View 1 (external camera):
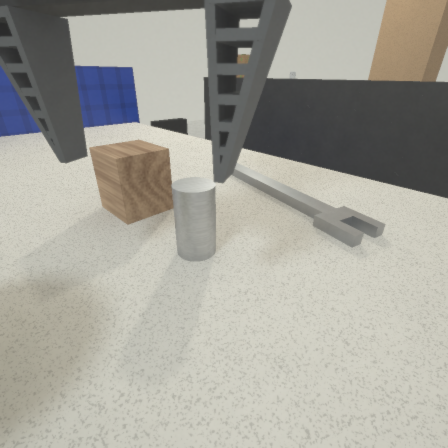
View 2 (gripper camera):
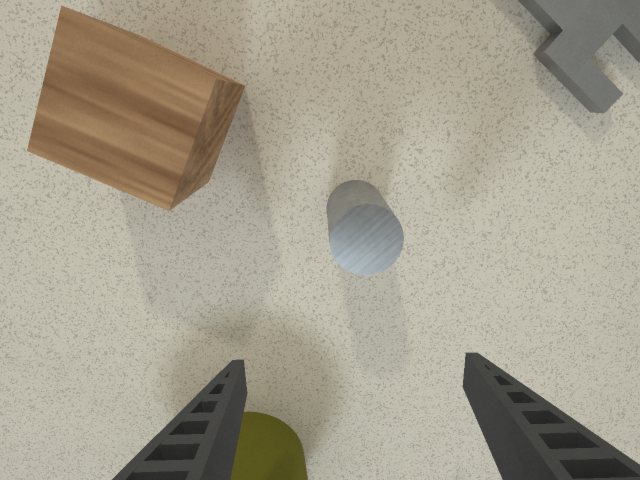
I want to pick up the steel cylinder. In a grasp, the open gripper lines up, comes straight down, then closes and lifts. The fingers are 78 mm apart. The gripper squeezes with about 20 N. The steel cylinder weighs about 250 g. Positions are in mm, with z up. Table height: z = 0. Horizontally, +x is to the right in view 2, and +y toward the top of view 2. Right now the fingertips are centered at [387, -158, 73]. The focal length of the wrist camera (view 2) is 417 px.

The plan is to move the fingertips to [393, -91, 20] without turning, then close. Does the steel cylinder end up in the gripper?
No.
